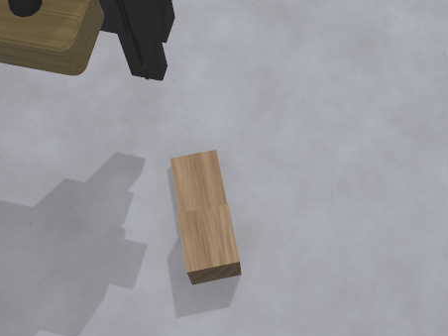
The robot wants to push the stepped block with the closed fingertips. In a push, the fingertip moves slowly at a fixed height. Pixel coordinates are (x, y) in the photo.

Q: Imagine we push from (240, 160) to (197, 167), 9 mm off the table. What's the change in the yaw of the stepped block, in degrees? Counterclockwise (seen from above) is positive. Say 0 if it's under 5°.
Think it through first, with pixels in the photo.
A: In the photo, it goes mostly left.
The center of mass is at (206, 227).
The push's line passes above the center of mass.
Pushing left, above the center of mass, turns it counterclockwise.
Answer: 24
